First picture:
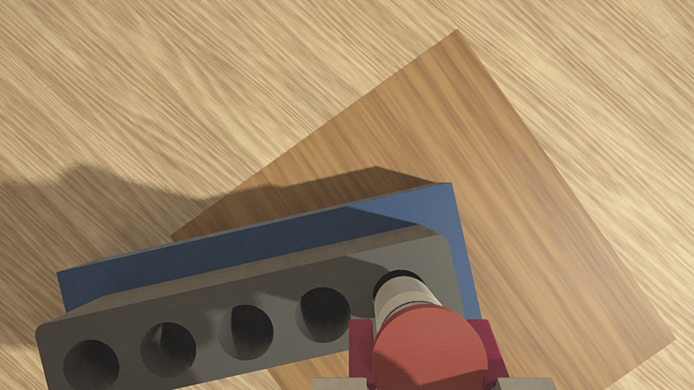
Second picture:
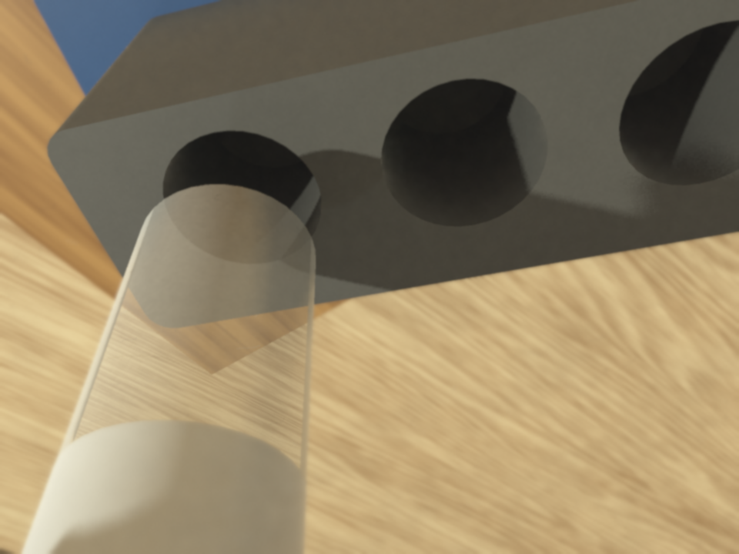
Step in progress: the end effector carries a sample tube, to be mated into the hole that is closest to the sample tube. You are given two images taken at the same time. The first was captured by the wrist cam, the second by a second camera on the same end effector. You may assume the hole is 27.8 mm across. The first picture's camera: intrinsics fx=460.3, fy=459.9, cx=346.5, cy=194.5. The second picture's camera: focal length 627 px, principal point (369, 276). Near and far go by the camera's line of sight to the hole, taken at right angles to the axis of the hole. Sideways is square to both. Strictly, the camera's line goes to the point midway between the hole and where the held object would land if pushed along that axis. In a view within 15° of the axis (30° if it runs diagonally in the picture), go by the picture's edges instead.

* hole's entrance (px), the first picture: (400, 297)
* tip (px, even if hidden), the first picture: (403, 305)
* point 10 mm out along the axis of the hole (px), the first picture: (403, 302)
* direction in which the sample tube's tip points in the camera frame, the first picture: [0.04, 0.03, 1.00]
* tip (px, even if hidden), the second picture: (230, 252)
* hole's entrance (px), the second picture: (243, 202)
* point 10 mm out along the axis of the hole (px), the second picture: (233, 235)
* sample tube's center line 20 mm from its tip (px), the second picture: (211, 348)
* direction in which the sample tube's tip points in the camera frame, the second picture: [-0.04, -0.68, 0.73]
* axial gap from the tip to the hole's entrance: 15 mm
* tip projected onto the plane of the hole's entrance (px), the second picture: (244, 202)
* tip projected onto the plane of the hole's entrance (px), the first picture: (400, 297)
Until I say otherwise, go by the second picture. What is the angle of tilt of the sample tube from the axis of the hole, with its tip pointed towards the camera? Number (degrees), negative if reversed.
2.5
